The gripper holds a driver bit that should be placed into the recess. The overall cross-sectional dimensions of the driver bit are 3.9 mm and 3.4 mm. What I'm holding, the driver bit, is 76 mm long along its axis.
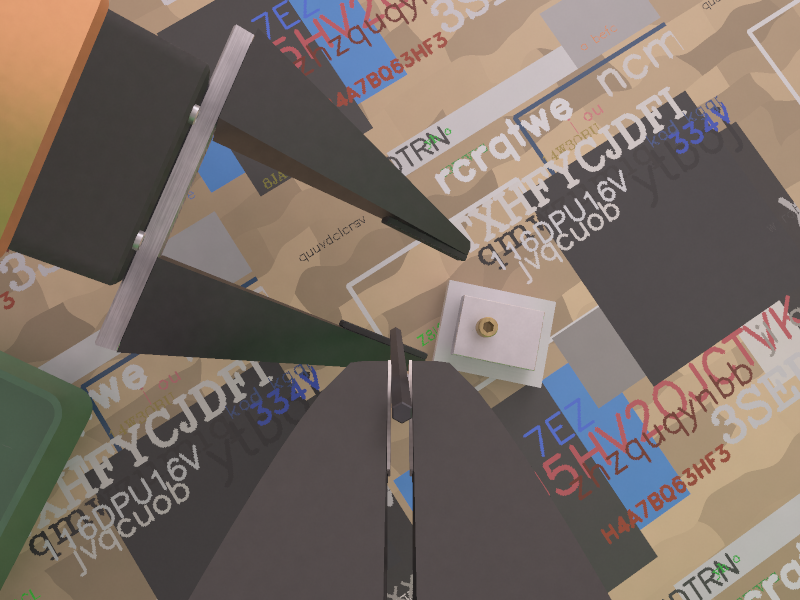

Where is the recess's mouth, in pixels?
x=488, y=326

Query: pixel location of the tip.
x=395, y=333

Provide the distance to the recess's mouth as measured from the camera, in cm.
18.7 cm

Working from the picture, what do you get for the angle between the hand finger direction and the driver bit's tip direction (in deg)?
54°

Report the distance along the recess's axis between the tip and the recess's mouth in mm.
Can't tell exactly when looking along the axis: probably 5 to 25 mm. A look from the side would help.

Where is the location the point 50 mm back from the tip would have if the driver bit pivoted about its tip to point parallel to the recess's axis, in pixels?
x=400, y=325

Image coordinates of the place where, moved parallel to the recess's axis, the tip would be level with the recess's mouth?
x=394, y=334

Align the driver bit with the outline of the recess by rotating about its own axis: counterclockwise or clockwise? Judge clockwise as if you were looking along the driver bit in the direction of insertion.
Clockwise

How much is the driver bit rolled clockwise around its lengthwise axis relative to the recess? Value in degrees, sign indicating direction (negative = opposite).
-12

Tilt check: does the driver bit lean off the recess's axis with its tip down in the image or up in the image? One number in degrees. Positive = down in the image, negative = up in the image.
-12

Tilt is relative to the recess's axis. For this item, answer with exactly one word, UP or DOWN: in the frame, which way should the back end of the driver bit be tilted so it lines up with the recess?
UP

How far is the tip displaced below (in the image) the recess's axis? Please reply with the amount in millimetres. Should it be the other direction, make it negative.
3

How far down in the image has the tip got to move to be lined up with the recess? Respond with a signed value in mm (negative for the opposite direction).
-3
